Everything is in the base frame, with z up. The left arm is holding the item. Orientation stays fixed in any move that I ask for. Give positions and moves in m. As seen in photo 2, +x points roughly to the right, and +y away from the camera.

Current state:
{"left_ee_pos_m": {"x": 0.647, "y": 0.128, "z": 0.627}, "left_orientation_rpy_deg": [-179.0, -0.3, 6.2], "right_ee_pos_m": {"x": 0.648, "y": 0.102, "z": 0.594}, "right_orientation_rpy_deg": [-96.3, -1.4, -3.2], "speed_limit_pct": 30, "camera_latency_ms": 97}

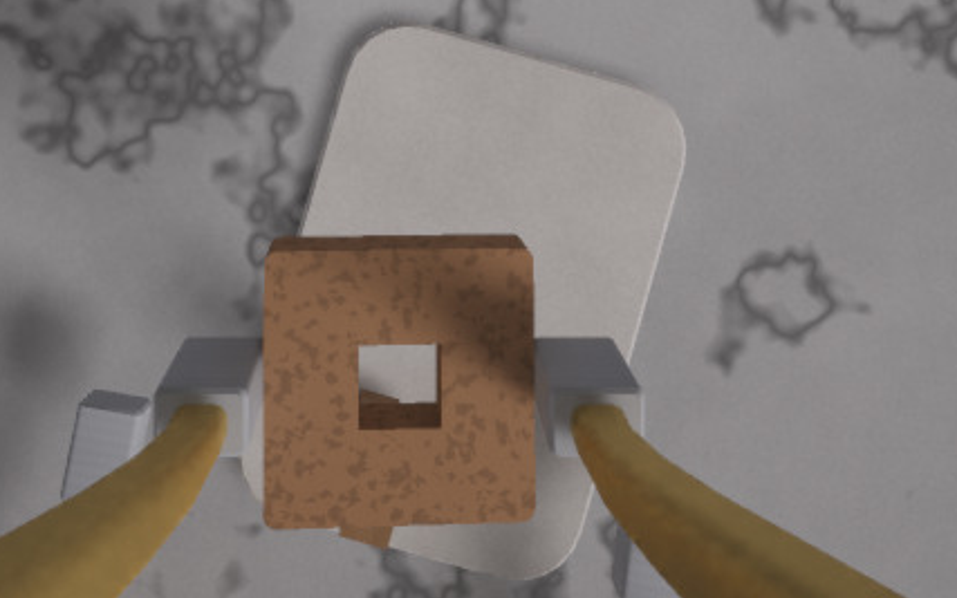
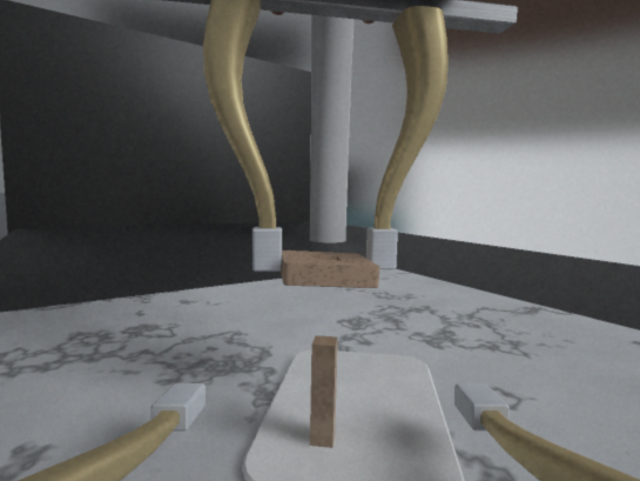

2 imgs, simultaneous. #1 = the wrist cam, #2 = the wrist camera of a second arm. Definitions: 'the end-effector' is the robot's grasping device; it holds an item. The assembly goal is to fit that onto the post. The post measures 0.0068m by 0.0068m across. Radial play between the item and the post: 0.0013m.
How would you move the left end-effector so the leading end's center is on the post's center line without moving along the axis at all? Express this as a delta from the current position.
{"x": -0.001, "y": -0.026, "z": 0.000}
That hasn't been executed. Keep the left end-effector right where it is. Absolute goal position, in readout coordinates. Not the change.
{"x": 0.647, "y": 0.128, "z": 0.627}
